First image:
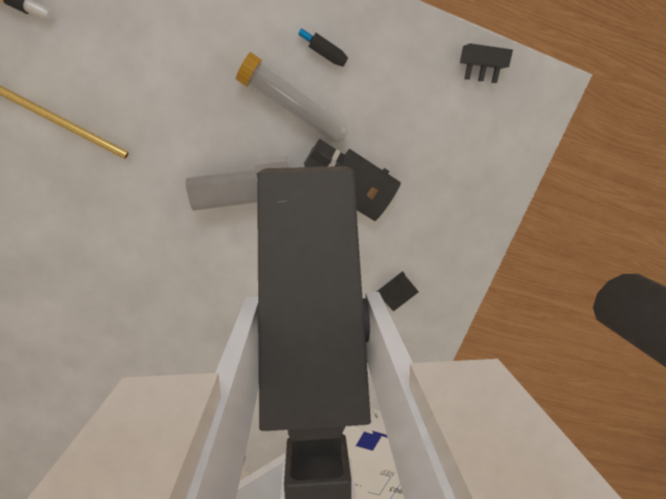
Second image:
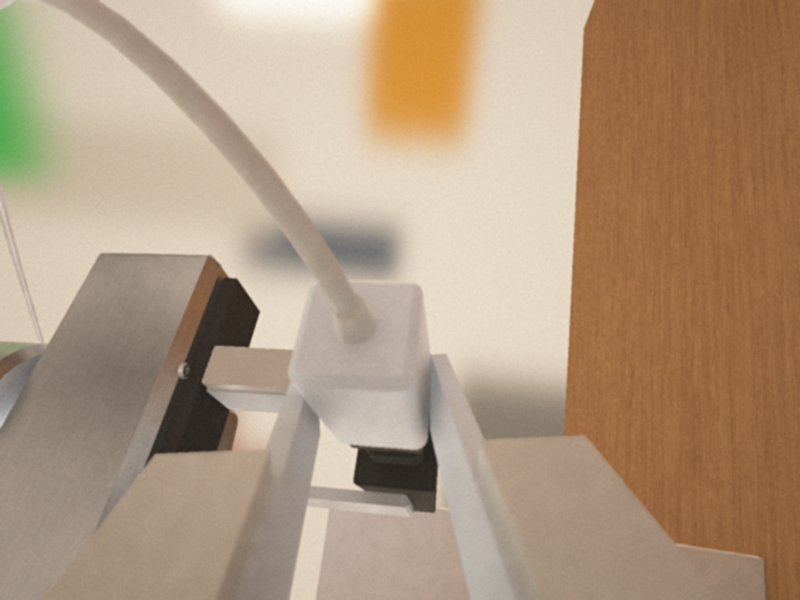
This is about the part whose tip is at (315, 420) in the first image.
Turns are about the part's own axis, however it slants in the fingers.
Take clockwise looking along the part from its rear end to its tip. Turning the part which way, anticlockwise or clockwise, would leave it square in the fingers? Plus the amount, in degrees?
0 degrees
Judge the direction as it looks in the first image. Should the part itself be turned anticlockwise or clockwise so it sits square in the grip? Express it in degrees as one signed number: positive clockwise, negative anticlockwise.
0
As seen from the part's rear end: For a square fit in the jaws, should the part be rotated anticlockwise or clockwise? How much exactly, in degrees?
0 degrees
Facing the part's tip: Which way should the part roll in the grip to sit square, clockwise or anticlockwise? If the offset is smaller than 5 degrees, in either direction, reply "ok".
ok
